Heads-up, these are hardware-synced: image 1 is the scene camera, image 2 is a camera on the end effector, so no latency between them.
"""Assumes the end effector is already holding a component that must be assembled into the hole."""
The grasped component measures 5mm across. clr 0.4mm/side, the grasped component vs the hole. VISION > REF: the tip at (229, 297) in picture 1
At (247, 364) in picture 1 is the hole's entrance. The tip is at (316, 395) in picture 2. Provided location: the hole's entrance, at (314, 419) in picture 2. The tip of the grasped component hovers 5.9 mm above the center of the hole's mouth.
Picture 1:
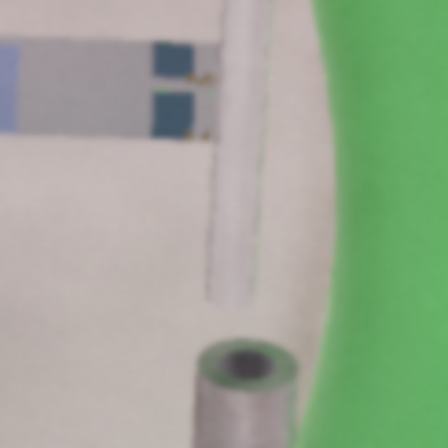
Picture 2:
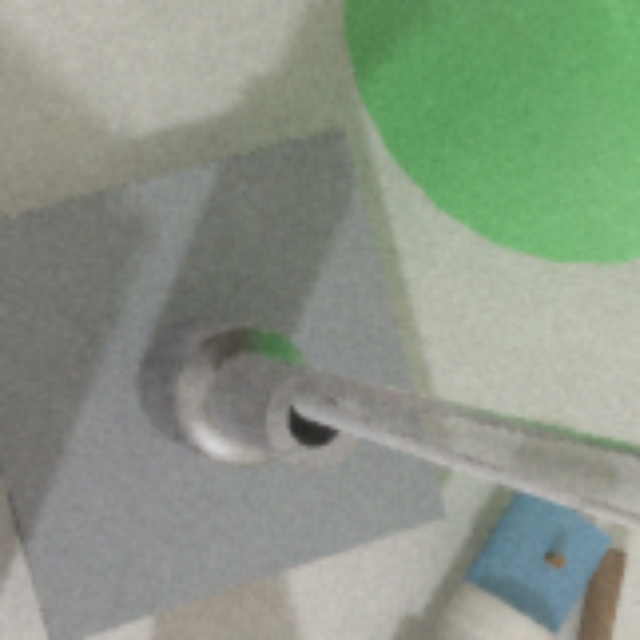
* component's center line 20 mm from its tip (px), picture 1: (240, 112)
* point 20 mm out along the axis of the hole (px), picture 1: (259, 181)
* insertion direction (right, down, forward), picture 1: [-0.05, 0.95, 0.32]
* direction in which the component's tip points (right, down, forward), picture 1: [-0.05, 0.95, 0.32]
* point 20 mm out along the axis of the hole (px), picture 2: (366, 436)
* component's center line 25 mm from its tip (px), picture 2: (384, 414)
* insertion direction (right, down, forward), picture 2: [-0.32, 0.00, 0.95]
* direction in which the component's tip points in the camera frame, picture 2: [-0.32, 0.00, 0.95]
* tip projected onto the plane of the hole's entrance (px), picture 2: (302, 391)
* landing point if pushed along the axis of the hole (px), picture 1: (226, 350)
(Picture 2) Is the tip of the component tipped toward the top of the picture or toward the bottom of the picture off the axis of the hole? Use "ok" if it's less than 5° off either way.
ok
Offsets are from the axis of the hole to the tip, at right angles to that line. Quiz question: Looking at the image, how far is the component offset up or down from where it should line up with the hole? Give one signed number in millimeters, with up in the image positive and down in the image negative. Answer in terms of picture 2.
+3 mm
